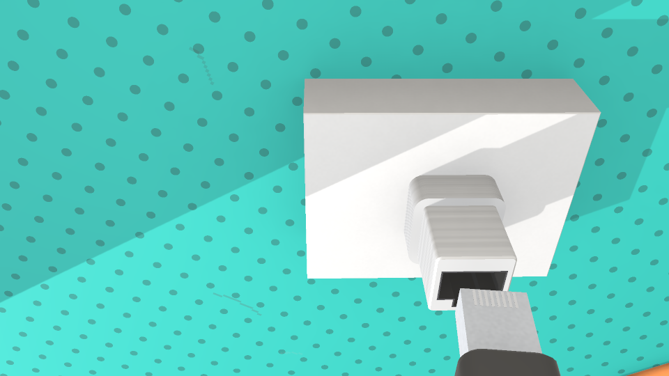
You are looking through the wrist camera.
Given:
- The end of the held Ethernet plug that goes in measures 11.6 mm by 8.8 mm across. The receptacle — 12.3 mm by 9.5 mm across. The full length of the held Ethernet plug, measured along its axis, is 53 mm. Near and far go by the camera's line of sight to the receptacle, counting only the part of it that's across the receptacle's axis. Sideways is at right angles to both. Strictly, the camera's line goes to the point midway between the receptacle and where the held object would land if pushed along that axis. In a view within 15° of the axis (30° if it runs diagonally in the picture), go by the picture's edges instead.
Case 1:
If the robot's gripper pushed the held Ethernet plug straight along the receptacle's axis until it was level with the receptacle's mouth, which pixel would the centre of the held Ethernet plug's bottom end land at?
x=478, y=267
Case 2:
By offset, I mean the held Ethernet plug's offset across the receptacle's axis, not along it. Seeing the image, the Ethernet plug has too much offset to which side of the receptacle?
The right
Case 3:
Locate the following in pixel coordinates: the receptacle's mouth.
x=471, y=285
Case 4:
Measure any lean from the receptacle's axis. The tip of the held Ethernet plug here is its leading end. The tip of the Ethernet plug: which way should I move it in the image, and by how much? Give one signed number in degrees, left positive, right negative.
6°
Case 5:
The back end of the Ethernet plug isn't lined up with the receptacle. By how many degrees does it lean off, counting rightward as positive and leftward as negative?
-6°
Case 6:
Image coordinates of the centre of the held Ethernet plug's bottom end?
x=489, y=301
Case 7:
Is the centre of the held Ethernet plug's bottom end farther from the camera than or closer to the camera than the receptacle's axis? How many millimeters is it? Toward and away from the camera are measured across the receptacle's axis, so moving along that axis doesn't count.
4.4 mm closer
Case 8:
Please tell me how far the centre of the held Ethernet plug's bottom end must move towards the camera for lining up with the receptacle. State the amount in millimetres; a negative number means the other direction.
-4.4
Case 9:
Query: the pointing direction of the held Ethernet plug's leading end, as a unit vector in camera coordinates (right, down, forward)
[0.08, -0.60, 0.80]
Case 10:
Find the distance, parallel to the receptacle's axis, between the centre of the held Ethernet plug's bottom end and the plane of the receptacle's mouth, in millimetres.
8.7 mm
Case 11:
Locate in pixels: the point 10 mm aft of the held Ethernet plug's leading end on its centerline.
x=498, y=347
